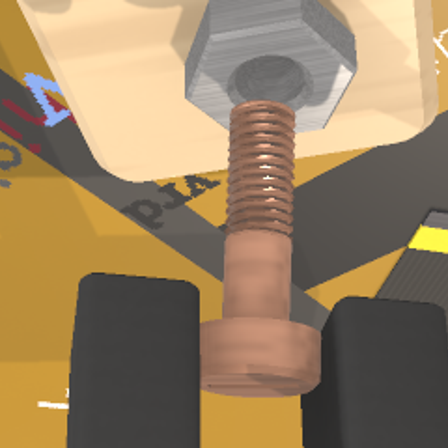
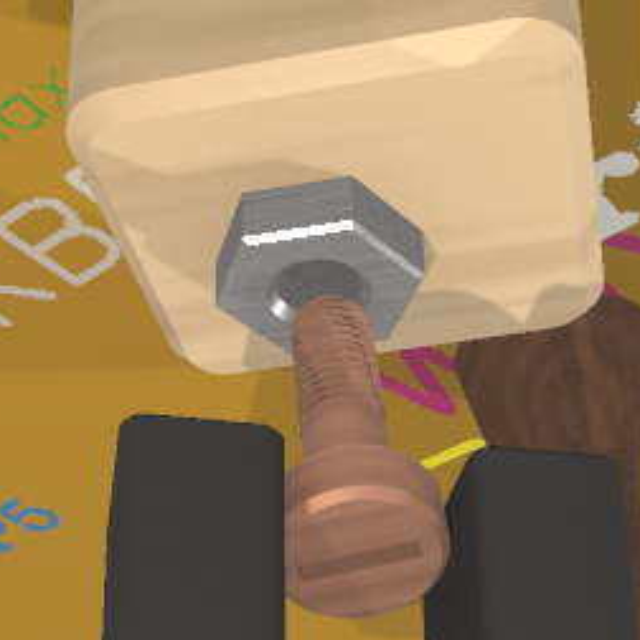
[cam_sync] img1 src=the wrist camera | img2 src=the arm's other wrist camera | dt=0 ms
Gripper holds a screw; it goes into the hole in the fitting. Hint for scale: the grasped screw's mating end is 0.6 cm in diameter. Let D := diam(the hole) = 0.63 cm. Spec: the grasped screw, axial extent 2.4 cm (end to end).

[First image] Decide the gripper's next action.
Tilt the screw's rear end 4.2 deg to the right and 17.0 deg nearer to the camera, pivoting on its tip. Shift the screw 0.8 mm to the right. Then guide it straight in.
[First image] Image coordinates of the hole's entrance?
(270, 87)
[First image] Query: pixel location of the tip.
(262, 113)
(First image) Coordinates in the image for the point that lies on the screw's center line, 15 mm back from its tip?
(257, 278)
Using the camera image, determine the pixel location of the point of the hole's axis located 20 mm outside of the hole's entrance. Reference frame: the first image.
(278, 275)
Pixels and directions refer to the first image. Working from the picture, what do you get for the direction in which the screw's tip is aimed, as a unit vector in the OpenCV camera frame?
[0.03, -0.99, 0.13]
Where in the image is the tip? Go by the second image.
(330, 328)
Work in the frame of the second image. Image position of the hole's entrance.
(319, 294)
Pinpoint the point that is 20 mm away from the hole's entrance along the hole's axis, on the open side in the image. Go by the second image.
(324, 531)
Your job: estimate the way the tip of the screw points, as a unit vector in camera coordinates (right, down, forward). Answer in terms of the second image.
[-0.09, -0.74, 0.66]
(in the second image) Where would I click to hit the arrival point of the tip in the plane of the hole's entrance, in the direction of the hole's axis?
(329, 295)
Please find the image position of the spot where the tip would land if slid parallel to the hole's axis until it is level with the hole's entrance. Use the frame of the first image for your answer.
(261, 87)
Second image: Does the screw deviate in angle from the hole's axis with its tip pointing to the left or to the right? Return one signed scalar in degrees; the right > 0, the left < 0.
-3.4
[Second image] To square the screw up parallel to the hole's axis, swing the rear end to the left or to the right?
left
